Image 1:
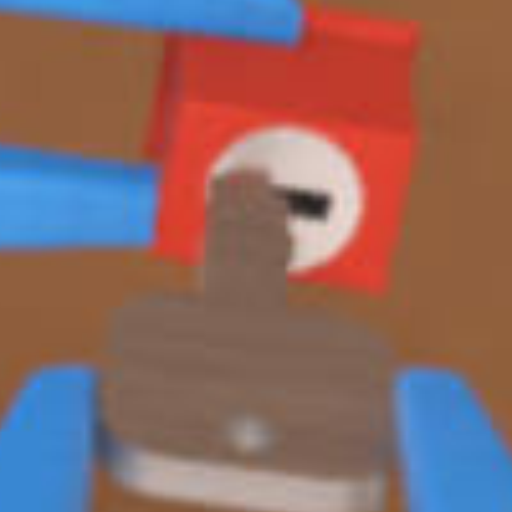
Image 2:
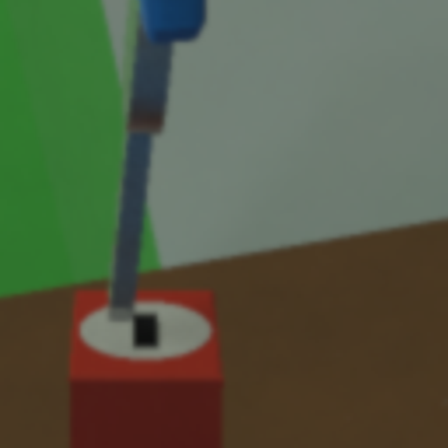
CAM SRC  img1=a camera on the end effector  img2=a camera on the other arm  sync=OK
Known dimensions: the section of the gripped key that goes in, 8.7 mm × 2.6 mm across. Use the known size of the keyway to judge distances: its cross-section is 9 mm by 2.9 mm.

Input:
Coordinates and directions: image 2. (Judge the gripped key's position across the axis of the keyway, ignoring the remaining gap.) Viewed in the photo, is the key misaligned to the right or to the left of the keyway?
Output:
Left
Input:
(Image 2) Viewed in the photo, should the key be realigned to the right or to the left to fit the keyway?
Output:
Right
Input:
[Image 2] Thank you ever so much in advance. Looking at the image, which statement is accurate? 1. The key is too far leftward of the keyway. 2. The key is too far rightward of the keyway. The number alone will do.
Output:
1
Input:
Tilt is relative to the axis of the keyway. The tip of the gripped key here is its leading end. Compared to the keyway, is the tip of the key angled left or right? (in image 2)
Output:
Left.
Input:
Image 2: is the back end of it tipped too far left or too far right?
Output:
right
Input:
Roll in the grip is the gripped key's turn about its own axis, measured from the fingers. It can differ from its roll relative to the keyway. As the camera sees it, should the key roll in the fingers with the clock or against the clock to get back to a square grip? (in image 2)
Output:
against the clock
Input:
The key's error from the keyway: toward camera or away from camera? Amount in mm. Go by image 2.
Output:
Toward camera, 3.2 mm.
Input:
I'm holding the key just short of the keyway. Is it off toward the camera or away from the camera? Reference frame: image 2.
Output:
It's off toward the camera.
